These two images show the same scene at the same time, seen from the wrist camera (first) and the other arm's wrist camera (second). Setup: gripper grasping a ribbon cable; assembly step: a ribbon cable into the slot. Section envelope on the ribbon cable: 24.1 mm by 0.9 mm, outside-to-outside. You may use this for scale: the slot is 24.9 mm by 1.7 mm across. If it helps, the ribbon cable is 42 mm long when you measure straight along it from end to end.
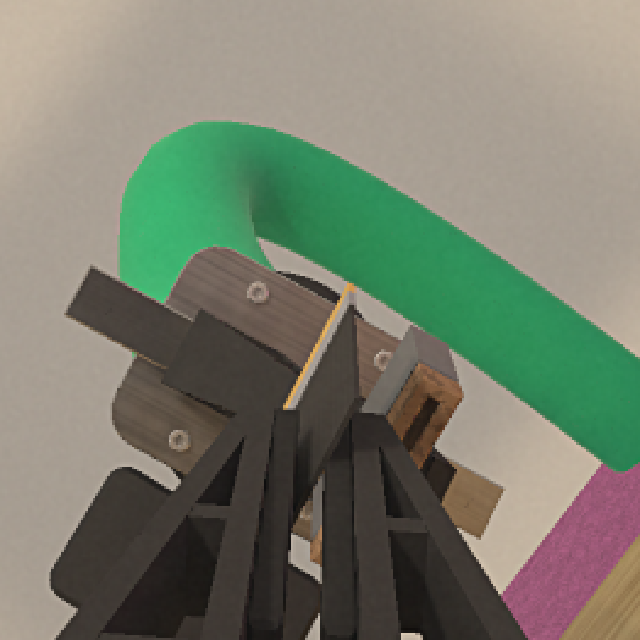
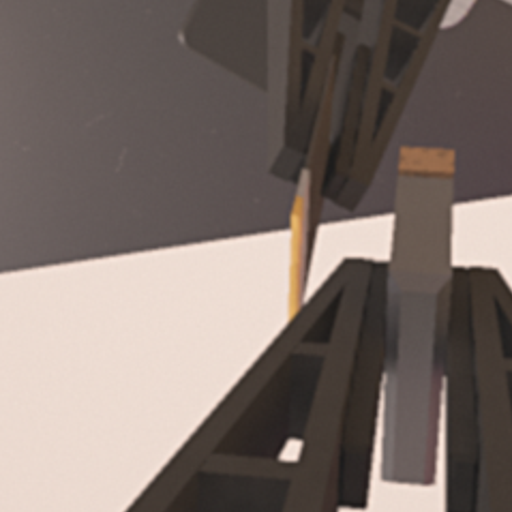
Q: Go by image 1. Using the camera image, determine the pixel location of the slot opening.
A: (385,481)
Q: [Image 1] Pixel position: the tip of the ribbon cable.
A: (308,366)
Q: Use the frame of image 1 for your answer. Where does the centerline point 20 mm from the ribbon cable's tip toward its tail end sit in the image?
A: (304,422)
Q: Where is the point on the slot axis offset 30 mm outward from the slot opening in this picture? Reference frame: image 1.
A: (397,597)
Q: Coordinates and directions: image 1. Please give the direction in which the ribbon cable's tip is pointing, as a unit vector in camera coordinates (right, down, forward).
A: [0.08, -0.17, 0.98]
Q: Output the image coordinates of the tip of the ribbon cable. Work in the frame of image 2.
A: (292,292)
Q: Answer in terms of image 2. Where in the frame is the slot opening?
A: (421,248)
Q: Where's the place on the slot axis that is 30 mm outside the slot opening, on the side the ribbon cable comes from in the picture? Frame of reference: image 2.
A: (429,121)
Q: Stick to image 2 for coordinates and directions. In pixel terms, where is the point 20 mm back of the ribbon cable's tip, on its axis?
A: (312,201)
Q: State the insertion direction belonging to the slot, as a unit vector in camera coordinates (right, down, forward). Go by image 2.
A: [-0.10, 0.48, -0.87]
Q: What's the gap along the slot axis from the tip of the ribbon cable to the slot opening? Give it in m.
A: 0.0001 m
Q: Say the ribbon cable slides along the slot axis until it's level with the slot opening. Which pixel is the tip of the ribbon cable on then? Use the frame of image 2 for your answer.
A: (292,293)
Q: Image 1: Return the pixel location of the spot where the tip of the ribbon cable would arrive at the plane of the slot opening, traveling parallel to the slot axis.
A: (308,366)
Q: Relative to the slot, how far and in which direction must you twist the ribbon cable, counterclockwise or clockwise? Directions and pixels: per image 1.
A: Twist it 2° clockwise.
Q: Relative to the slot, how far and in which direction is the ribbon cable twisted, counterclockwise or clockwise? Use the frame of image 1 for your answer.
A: It's twisted 2° counterclockwise.
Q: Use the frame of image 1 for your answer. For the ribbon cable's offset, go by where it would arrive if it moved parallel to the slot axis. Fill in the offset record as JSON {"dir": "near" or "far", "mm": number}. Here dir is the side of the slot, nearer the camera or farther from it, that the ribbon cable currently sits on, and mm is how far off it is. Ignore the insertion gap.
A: {"dir": "near", "mm": 15.5}
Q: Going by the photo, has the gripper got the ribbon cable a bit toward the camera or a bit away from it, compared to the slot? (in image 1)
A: A bit toward the camera, 15.5 mm.
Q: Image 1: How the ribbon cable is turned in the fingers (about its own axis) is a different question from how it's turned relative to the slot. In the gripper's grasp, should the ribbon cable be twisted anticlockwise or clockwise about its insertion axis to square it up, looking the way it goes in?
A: Anticlockwise
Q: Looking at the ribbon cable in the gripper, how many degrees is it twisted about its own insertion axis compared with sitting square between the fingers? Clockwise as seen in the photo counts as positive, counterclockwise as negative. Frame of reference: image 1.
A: 24°
